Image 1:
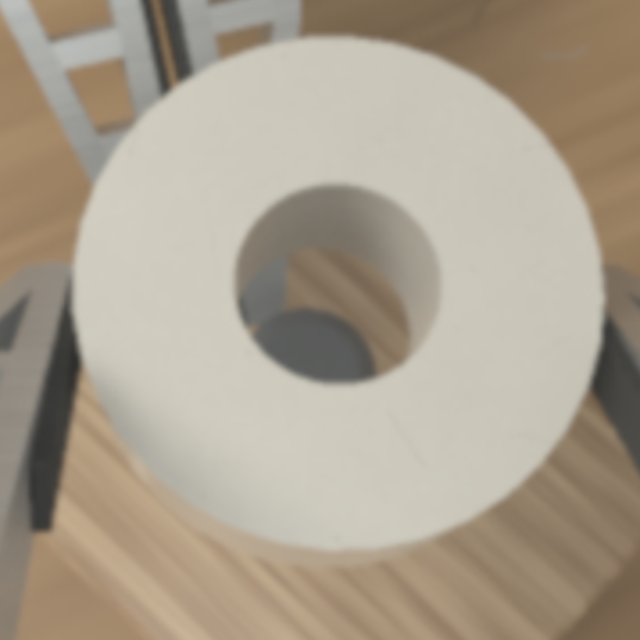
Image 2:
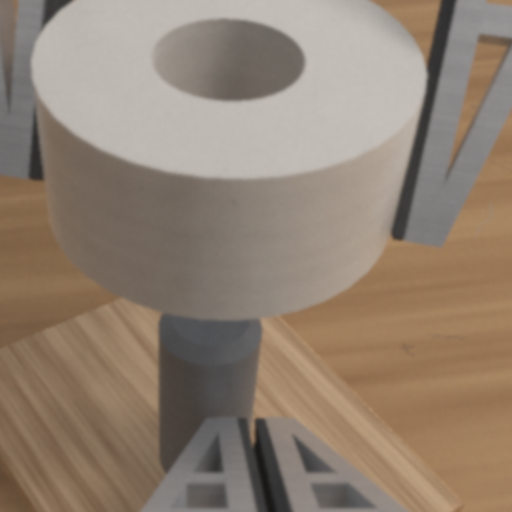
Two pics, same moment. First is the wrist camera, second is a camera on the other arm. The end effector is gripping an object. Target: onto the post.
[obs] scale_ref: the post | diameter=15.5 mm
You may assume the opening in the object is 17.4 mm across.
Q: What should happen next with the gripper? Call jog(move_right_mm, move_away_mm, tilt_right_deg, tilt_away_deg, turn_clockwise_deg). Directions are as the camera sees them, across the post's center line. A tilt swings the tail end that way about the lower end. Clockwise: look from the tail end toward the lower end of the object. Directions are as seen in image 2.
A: jog(-0.3, -0.4, 0, 0, 0)
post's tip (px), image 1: (308, 371)
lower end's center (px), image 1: (320, 335)
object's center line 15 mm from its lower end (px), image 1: (333, 297)
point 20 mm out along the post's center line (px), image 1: (322, 331)
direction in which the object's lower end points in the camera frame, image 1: [0.01, 0.24, 0.97]
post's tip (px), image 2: (210, 317)
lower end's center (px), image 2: (219, 201)
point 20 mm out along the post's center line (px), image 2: (216, 206)
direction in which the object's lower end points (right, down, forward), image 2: [-0.01, 0.61, 0.79]
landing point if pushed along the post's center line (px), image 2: (213, 315)
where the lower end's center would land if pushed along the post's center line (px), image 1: (306, 376)
